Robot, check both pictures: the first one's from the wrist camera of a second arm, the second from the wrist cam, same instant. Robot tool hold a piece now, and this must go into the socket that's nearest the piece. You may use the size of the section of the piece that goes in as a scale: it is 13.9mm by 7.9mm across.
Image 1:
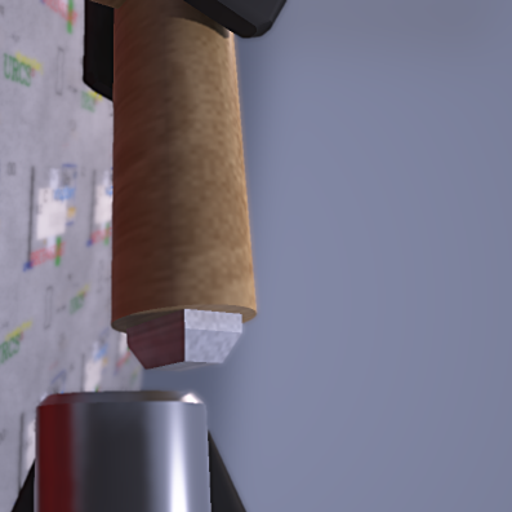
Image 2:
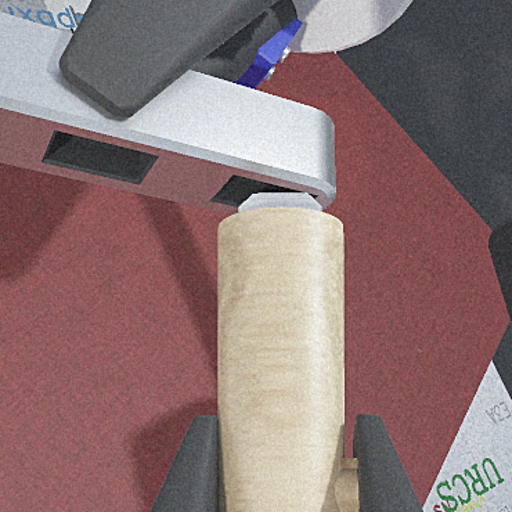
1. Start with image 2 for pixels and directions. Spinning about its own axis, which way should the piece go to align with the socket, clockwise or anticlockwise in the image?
It should go clockwise.
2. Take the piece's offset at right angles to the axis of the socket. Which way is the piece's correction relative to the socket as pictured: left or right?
Left
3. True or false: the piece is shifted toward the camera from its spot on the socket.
True
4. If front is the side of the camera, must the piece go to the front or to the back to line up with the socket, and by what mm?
To the back, 6.3 mm.
